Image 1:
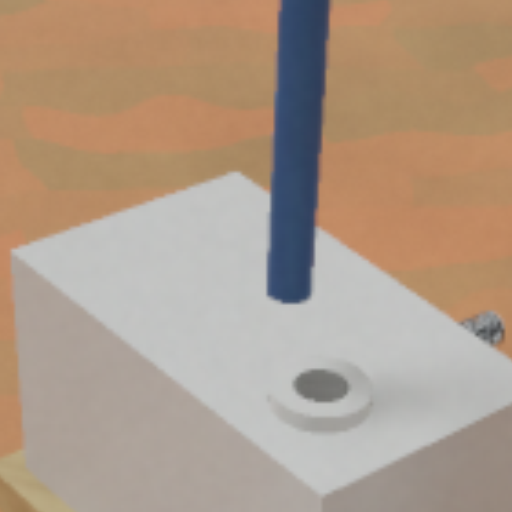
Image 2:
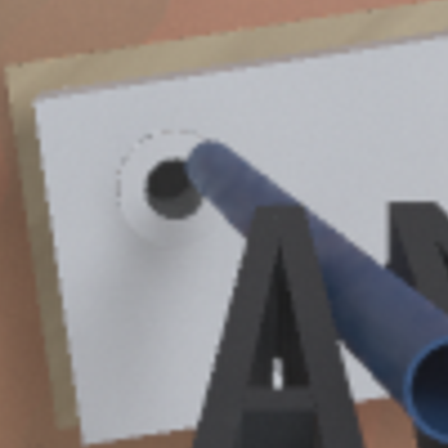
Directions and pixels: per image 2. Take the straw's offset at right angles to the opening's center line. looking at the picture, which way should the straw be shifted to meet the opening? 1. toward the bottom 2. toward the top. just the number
1
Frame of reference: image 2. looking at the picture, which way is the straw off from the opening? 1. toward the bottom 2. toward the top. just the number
2
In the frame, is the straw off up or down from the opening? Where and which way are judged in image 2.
up
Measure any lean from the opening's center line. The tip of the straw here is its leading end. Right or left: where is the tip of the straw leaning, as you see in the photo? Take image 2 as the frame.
left
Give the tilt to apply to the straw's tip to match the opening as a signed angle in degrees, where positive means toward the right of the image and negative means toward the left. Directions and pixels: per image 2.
+3°
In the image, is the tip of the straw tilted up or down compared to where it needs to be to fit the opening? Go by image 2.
up
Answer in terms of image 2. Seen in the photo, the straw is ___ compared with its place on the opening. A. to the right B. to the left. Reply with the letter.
A
